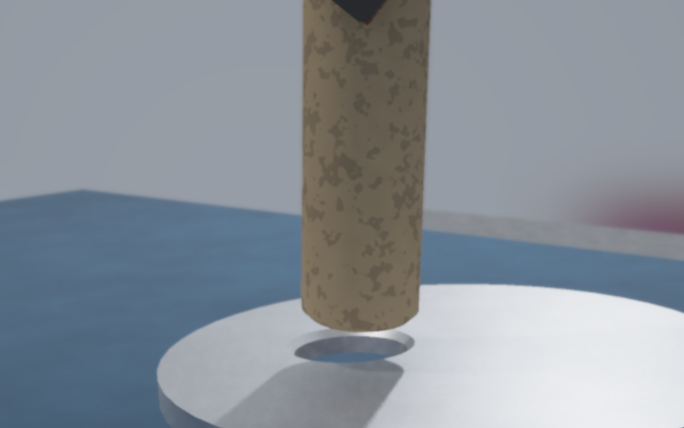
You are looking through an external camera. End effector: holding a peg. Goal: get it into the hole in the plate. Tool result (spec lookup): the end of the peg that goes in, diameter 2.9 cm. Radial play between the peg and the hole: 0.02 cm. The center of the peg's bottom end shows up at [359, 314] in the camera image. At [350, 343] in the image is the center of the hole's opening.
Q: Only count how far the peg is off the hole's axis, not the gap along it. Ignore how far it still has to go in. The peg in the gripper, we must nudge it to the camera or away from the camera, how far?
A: Away from the camera, 10.0 mm.
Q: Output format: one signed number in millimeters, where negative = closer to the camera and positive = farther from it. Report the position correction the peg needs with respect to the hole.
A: 10.0
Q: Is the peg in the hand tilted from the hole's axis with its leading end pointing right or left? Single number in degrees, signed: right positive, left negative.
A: -3.7
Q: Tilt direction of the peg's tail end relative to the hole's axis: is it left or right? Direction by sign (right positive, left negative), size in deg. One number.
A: 3.7
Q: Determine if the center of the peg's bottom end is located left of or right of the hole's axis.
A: right
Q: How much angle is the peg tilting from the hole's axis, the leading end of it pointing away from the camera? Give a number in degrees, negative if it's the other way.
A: 5.8
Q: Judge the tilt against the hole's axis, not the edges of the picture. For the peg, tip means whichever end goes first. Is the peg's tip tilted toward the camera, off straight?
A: No.
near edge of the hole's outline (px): [350, 360]
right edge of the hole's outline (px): [407, 341]
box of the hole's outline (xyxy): [293, 328, 407, 360]
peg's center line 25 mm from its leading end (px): [361, 216]
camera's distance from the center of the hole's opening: 25.9 cm
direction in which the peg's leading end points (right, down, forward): [0.01, 0.96, 0.27]
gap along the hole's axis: 1.03 cm
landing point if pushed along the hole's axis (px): [361, 354]
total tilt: 6.9°
